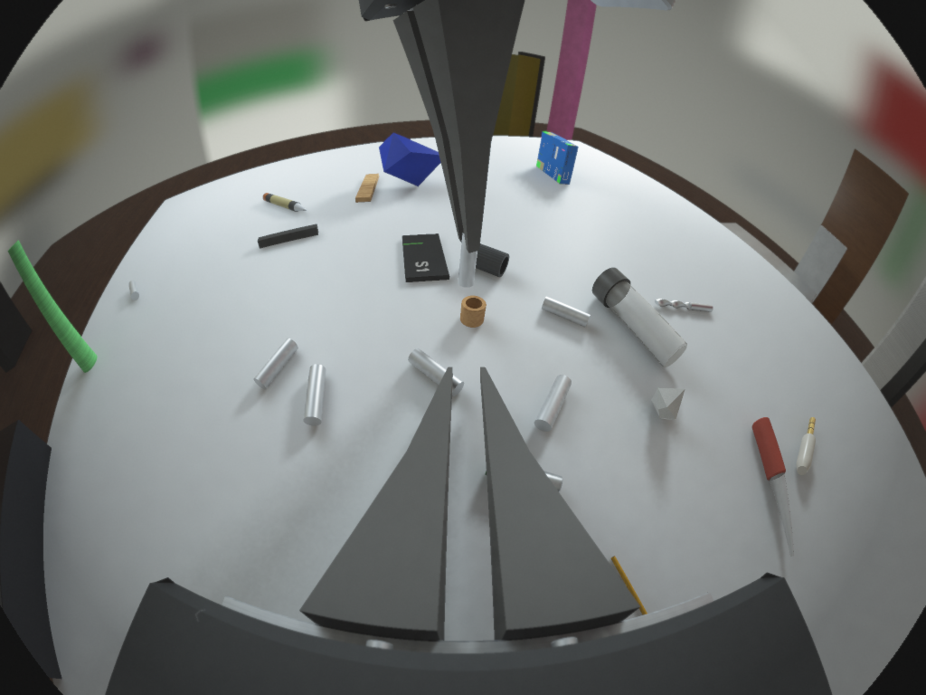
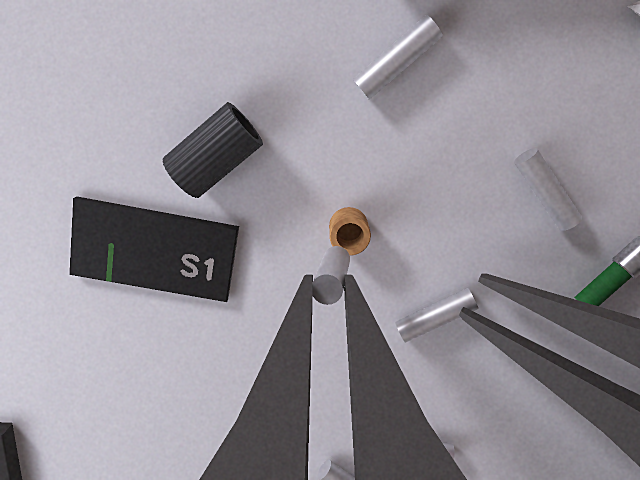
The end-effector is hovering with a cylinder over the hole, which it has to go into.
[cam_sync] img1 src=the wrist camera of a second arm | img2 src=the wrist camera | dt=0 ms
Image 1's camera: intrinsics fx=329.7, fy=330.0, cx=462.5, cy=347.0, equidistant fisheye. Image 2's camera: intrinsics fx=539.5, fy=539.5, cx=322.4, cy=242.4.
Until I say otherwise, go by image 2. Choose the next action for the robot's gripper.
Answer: Tilt the cylinder's tail end 6° to the right and 4° away from the viewer, pivoting on its tip. Shift the cylinder 6 mm to the right and 4 mm toward the viewer. Then slide it straight in.
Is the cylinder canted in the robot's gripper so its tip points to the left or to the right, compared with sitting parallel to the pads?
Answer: Right
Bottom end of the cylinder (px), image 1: (465, 283)
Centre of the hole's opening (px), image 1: (474, 303)
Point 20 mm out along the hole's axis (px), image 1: (477, 276)
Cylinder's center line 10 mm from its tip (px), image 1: (467, 268)
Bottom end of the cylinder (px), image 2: (336, 258)
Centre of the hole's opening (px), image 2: (350, 236)
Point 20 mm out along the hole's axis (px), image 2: (353, 254)
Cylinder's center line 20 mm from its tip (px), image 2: (331, 276)
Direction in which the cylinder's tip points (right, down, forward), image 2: [0.11, -0.25, 0.96]
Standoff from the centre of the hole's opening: 12 mm
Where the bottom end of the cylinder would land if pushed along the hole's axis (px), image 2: (336, 247)
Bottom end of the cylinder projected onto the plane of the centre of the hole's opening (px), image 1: (464, 299)
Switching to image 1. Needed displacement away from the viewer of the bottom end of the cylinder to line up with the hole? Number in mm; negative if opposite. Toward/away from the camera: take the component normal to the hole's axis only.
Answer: -3
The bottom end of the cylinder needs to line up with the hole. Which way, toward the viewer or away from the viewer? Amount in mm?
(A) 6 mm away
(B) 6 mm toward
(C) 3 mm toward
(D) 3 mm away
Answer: C
